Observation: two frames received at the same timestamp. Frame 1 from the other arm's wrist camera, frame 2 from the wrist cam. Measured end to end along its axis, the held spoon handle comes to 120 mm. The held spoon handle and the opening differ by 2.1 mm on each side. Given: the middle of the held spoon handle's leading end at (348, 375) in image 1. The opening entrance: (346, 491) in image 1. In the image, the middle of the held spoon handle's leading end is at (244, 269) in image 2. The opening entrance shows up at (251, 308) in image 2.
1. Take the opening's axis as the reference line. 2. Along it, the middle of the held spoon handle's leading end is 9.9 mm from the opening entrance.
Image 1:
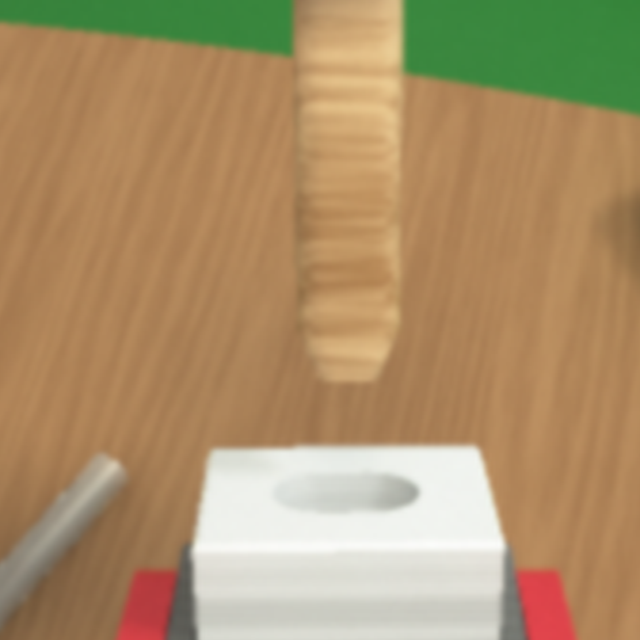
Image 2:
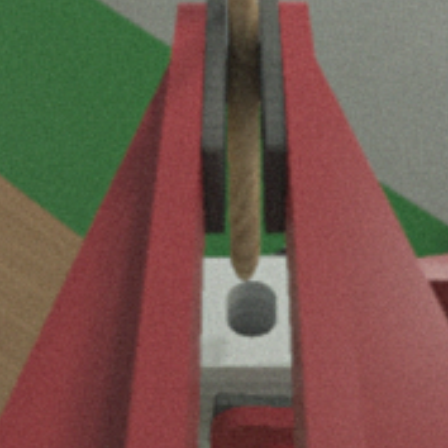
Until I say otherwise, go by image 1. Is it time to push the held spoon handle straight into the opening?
Yes. It's lined up and straight, so guide it straight in.
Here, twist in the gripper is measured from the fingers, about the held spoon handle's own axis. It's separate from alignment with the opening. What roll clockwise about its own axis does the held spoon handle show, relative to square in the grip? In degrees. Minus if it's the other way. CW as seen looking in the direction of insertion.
0
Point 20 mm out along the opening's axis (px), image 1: (345, 259)
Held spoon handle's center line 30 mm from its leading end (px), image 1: (347, 6)
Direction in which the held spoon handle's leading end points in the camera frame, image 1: [0.00, 0.89, 0.46]
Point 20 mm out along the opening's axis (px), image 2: (251, 227)
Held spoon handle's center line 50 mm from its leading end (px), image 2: (242, 10)
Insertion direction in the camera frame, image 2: [0.02, 0.84, 0.55]
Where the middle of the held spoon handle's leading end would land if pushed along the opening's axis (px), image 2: (244, 307)
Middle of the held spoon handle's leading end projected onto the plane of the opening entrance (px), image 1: (348, 486)
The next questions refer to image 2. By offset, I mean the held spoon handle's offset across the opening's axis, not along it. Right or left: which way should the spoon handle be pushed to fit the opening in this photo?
It should be pushed to the right.
